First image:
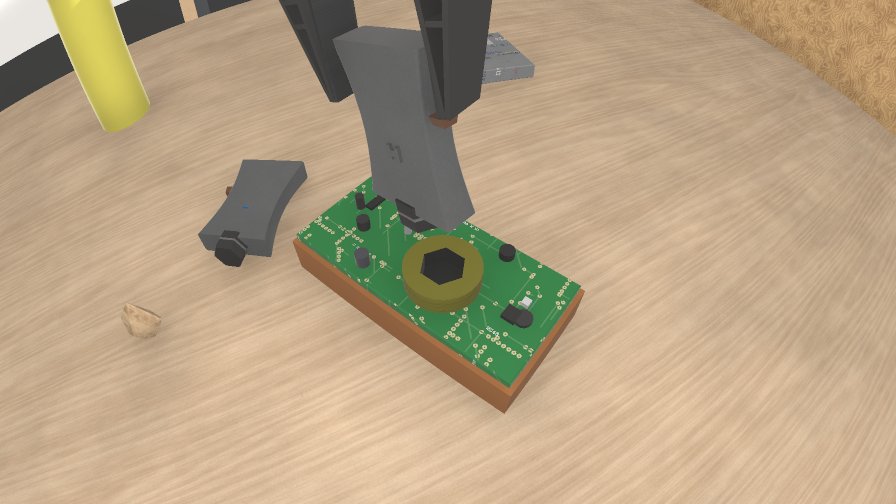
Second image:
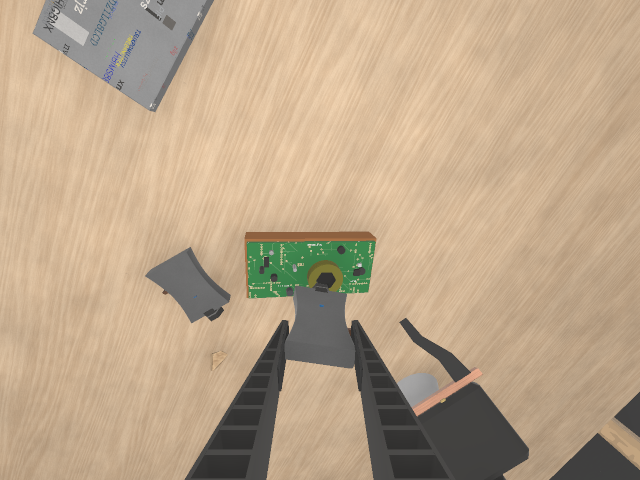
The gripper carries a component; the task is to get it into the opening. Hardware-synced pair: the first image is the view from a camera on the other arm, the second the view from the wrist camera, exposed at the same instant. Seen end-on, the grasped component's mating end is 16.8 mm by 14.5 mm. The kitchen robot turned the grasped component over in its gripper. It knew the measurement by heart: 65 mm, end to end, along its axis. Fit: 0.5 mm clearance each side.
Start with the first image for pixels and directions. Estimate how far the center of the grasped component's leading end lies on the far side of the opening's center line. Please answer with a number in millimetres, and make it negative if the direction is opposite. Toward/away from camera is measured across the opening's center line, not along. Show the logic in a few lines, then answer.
The first image: tip at (424, 218), opening at (442, 265)
The second image: tip at (319, 291), opening at (326, 280)
Let g be the gap along the axis, d the offset away from the first image's camera, and s the offset to the right in the first image
s ≈ -6.2 mm
In the first image it looks 16.5 mm out along the axis: 0.62 g + 0.79 d + 0.02 s = 16.5
In the second image it looks 5.9 mm out along the axis: 0.53 g - 0.81 d - 0.23 s = 5.9
Solving: g = 18.5 mm, d = 6.6 mm
Final answer: 6.6
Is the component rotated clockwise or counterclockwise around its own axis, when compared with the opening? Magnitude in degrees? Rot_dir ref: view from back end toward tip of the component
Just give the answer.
Clockwise, 7 degrees
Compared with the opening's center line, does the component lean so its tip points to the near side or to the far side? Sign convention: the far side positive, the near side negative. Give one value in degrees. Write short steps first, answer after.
If it were straight, the component would be seen about 44° from end-on
It's seen about 52° from end-on
Its back end leans 52 - 44 = 8° to the far side, so its tip points to the near side
Final answer: -8
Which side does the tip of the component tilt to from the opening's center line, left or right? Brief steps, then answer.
Tip at (424, 218)
50 mm back along its center line: (396, 85)
If it were straight, that would be at (420, 93)
The difference has a component of 24.6 px left
At about 3.54 px/mm, that's 24.6 / 3.54 = 6.9 mm
Its back end leans asin(6.9 / 50) = 8° that way, so its tip points right
Final answer: Right
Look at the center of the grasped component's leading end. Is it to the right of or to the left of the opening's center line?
Left
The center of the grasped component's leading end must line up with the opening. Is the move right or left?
Right
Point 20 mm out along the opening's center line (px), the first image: (442, 229)
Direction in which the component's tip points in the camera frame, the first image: [0.13, 0.72, 0.68]
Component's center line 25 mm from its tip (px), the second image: (319, 310)
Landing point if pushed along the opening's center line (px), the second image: (315, 279)
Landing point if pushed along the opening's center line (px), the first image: (426, 252)
